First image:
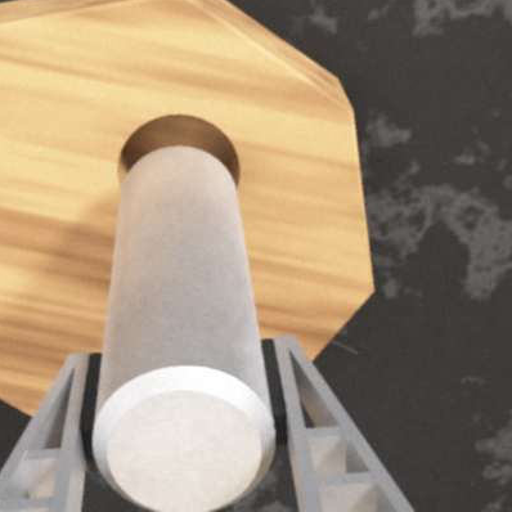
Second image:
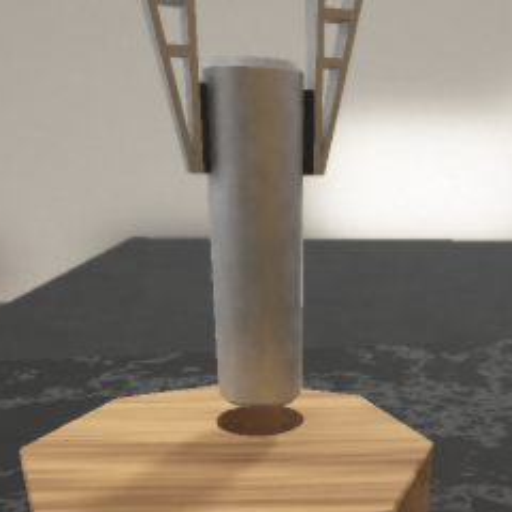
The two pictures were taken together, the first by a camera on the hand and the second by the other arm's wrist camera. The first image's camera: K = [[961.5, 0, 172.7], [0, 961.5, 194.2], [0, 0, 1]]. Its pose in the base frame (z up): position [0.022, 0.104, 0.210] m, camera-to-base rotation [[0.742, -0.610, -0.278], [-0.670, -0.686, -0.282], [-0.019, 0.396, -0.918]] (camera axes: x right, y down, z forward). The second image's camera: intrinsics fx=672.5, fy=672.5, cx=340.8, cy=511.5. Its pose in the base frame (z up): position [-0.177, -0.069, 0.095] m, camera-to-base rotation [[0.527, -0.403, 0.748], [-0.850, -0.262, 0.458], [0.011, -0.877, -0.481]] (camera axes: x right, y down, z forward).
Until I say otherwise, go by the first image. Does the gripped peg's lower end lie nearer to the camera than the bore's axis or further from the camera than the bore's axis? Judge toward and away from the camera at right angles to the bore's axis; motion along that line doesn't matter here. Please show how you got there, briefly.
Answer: The first image: leading end at (178, 196), bore at (178, 172)
The second image: leading end at (260, 397), bore at (260, 419)
Let g be the gap along the axis, d the offset away from the first image's camera, and s the offset to the right in the first image
s ≈ 0.2 mm
In the first image it looks 4.9 mm out along the axis: 0.37 g + 0.93 d = 4.9
In the second image it looks 6.3 mm out along the axis: 0.93 g - 0.35 d + 0.04 s = 6.3
Solving: g = 7.6 mm, d = 2.2 mm
=> further
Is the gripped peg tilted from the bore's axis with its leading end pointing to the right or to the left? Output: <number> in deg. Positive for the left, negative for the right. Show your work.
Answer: Leading end at (178, 196)
50 mm back along its center line: (181, 326)
If it were straight, that would be at (174, 324)
The difference has a component of 7.4 px to the right
At about 6.43 px/mm, that's 7.4 / 6.43 = 1.2 mm
Its back end leans asin(1.2 / 50) = 1° that way, so its leading end points to the left
=> 1
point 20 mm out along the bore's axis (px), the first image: (177, 211)
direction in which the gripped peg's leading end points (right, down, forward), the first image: [0.00, -0.40, 0.92]
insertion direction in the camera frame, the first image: [0.02, -0.40, 0.92]
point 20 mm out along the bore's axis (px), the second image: (256, 352)
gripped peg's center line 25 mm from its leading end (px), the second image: (258, 308)
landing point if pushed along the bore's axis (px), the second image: (261, 422)
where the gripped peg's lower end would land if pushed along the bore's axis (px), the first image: (179, 182)
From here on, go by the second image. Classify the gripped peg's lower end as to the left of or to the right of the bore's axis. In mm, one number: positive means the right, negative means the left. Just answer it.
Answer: 0.5
